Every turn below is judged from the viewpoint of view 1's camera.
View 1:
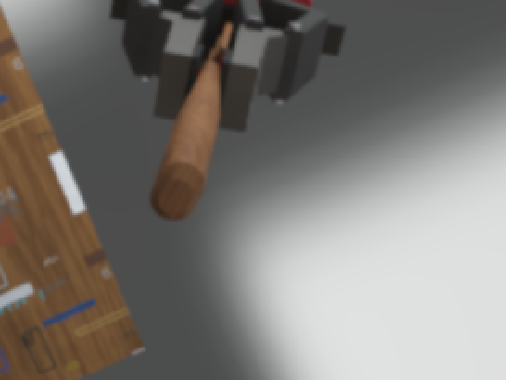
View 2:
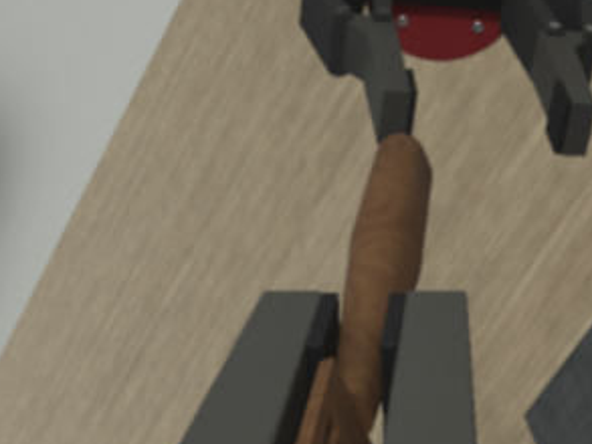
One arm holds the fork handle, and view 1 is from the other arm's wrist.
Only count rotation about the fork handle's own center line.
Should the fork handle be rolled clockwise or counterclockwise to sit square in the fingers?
counterclockwise

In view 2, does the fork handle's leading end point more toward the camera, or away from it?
away

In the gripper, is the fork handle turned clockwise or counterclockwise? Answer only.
clockwise
